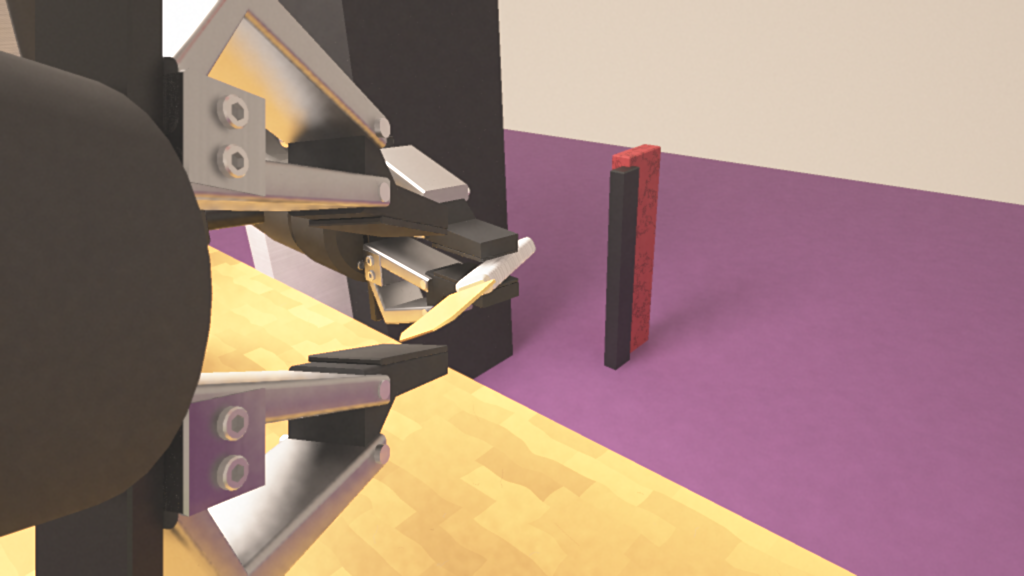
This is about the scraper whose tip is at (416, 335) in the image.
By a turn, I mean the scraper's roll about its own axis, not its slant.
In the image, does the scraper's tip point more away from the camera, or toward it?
toward
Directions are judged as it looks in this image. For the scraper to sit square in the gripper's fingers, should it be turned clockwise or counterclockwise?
clockwise
